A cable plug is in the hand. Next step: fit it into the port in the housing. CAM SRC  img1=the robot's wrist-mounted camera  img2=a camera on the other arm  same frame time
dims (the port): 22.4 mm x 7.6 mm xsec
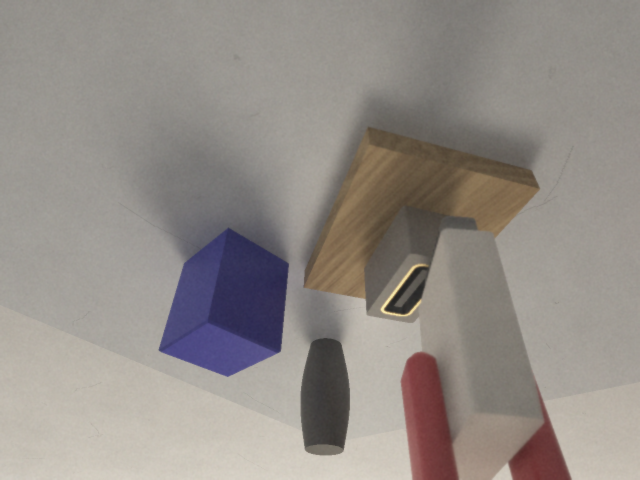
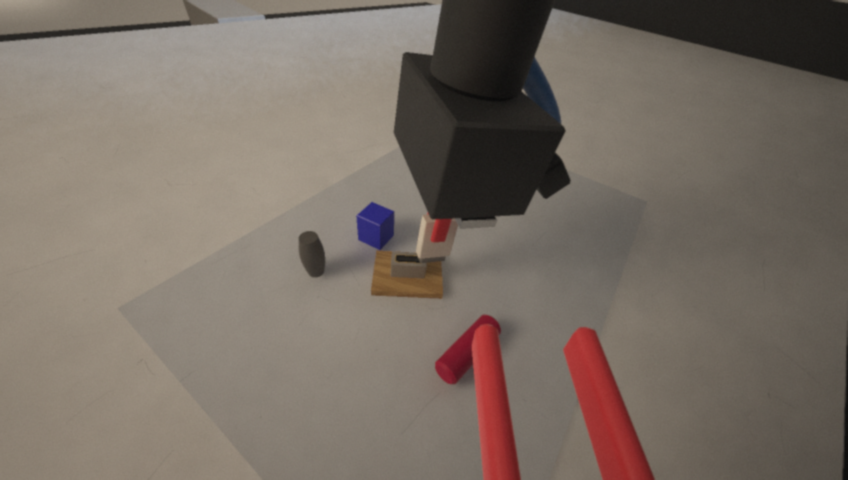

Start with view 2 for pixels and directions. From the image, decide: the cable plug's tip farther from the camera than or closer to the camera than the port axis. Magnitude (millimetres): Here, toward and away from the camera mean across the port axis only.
1.5 mm farther
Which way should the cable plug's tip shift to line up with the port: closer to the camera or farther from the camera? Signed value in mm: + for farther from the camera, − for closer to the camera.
-1.5
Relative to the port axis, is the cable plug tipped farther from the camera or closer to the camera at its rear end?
Farther
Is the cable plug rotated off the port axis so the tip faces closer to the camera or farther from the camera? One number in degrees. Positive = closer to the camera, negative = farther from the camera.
5
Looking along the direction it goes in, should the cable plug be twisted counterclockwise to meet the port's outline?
No.
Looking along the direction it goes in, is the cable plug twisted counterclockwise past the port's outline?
Yes.
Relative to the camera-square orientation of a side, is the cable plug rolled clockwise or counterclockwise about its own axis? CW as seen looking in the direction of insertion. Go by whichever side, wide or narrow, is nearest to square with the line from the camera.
Counterclockwise
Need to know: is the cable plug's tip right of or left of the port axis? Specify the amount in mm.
18.8 mm right
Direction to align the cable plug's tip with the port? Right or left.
Left
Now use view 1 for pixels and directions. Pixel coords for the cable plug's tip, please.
(448, 252)
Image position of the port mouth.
(411, 292)
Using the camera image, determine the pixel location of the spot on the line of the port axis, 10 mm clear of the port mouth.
(416, 326)
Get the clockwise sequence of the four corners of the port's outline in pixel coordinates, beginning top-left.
(417, 264), (445, 270), (406, 315), (381, 311)
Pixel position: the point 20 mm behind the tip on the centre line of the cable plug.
(460, 326)
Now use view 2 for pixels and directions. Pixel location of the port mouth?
(409, 258)
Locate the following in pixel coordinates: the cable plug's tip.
(431, 259)
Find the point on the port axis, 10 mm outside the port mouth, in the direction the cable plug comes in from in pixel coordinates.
(409, 250)
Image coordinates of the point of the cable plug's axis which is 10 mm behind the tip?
(433, 250)
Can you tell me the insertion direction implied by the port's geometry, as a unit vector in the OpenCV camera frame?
[-0.09, 0.70, 0.71]
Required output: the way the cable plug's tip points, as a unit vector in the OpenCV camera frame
[-0.15, 0.76, 0.63]
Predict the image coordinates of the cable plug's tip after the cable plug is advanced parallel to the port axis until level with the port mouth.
(431, 260)
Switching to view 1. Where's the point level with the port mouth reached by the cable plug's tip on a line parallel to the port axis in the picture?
(447, 248)
